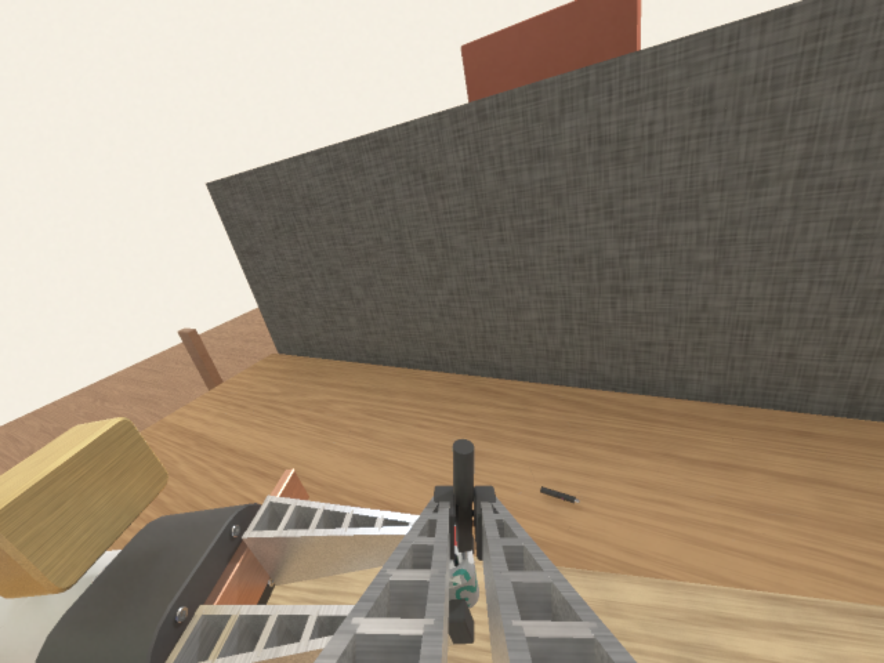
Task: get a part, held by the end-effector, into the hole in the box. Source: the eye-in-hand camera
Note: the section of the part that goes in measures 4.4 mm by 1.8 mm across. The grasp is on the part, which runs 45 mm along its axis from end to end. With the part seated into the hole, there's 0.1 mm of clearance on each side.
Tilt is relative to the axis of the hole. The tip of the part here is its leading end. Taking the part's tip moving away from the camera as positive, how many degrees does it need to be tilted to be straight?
5°

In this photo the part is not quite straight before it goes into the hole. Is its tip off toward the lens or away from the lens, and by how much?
Toward the lens, 5°

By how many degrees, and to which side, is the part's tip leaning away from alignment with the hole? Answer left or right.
9 degrees, left

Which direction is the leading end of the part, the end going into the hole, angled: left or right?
left

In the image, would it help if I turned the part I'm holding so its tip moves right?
Yes

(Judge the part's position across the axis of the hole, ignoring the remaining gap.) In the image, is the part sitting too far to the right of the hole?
Yes

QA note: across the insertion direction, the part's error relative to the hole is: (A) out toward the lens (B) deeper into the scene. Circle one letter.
B

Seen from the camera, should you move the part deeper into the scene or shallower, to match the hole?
Shallower

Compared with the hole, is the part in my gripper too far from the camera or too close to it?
It's too far from the camera.
